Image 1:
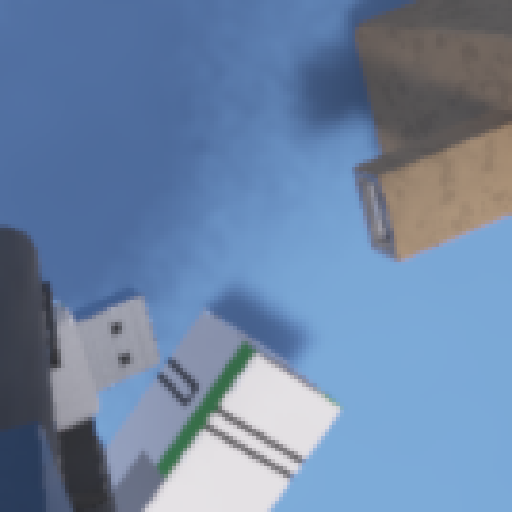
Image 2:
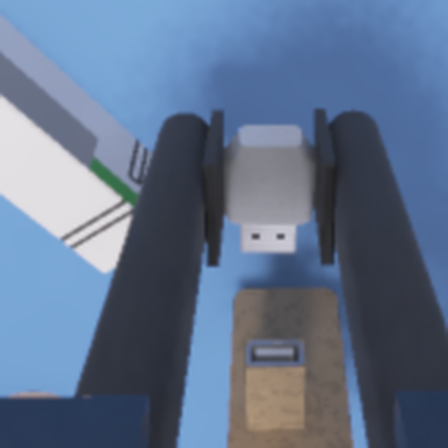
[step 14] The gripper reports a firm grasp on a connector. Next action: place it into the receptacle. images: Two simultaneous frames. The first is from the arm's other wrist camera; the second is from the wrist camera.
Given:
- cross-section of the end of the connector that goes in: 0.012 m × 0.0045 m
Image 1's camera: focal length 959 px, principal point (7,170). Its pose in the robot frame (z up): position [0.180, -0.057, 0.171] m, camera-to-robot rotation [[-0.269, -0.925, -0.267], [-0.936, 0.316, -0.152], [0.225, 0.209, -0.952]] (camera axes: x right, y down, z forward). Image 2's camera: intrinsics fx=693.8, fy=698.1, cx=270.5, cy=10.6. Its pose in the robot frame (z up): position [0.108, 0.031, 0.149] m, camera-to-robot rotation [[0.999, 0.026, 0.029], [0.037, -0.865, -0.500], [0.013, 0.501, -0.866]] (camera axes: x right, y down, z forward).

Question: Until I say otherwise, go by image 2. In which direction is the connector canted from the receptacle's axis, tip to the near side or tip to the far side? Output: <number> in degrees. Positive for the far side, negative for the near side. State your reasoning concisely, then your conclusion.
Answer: If it were straight, the connector would be seen about 42° from end-on
It's seen about 35° from end-on
Its back end leans 42 - 35 = 7° to the near side, so its tip points to the far side
So: 7
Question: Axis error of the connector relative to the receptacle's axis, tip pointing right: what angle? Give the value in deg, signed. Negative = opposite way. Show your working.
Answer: Tip at (267,243)
30 mm back along its center line: (270,150)
If it were straight, that would be at (266,139)
The difference has a component of 3.9 px right
At about 5.01 px/mm, that's 3.9 / 5.01 = 0.8 mm
Its back end leans asin(0.8 / 30) = 2° that way, so its tip points left
So: -2
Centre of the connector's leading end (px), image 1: (146,324)
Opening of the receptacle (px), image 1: (375,214)
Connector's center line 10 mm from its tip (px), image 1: (89,350)
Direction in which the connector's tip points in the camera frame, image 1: [0.90, -0.35, 0.25]
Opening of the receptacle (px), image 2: (275,353)
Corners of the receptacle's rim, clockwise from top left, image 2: (250,344), (298,344), (299,361), (250,362)
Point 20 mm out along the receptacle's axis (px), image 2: (274,301)
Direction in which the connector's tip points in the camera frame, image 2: [-0.02, 0.81, 0.59]
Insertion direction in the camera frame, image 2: [0.01, 0.87, 0.50]
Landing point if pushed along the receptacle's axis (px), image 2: (269,359)
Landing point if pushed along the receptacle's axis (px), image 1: (384,225)
